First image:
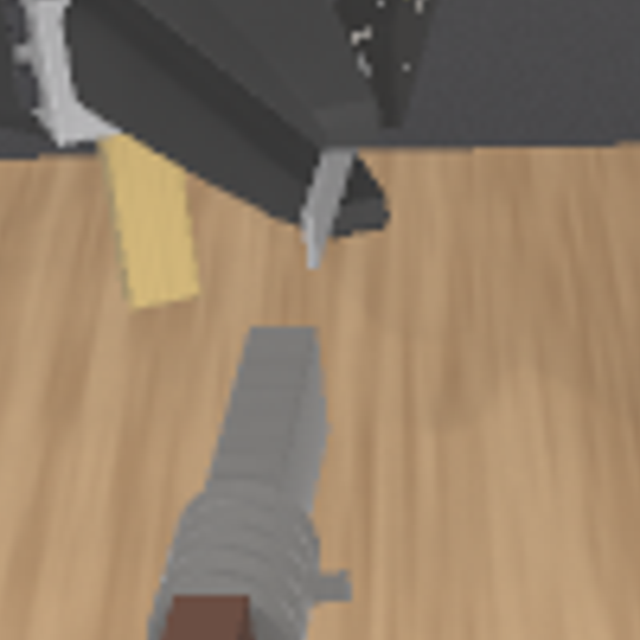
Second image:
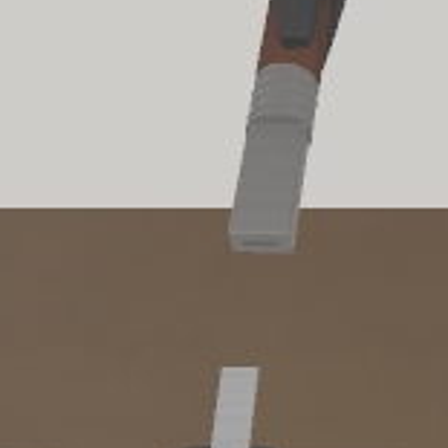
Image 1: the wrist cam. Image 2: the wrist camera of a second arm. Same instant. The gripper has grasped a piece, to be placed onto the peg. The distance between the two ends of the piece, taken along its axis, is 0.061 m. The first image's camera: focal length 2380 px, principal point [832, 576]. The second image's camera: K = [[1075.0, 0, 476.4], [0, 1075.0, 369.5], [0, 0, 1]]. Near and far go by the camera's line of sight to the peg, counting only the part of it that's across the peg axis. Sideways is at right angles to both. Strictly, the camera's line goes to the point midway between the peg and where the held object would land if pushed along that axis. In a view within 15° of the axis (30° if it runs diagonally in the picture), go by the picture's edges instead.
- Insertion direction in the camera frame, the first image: [-0.04, -0.55, 0.83]
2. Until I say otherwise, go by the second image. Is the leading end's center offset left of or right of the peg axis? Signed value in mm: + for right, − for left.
1
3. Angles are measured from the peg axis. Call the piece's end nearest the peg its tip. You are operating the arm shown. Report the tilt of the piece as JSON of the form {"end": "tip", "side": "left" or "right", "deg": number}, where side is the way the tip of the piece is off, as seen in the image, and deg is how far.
{"end": "tip", "side": "left", "deg": 2}
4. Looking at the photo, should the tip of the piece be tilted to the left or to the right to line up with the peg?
To the right.
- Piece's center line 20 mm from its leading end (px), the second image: [276, 151]
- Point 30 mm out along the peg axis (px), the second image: [261, 208]
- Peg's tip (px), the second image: [240, 367]
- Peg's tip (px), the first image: [310, 242]
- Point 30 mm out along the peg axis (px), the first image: [253, 413]
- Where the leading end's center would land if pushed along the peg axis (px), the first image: [332, 243]
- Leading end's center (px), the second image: [260, 243]
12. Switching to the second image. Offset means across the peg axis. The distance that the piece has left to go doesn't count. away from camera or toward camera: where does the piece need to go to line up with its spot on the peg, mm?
toward camera, 2 mm
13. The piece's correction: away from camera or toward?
Toward the camera.
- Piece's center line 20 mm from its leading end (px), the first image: [255, 520]
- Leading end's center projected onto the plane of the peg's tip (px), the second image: [243, 374]
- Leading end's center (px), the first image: [289, 379]
